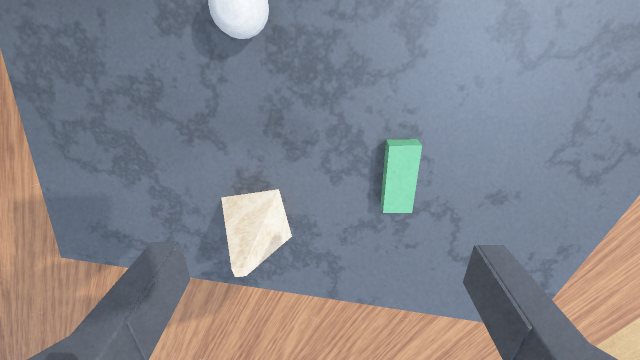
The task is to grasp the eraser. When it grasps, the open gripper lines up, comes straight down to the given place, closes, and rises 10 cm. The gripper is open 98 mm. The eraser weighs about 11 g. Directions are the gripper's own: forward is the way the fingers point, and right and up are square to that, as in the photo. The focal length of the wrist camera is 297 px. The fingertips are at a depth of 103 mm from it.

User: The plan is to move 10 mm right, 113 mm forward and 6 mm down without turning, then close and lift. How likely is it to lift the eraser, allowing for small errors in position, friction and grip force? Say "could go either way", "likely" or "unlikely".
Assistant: unlikely

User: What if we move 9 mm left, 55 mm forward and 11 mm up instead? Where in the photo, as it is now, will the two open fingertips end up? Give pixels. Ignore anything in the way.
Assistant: (208, 165) and (407, 165)

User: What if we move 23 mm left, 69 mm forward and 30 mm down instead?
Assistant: (207, 216) and (369, 217)
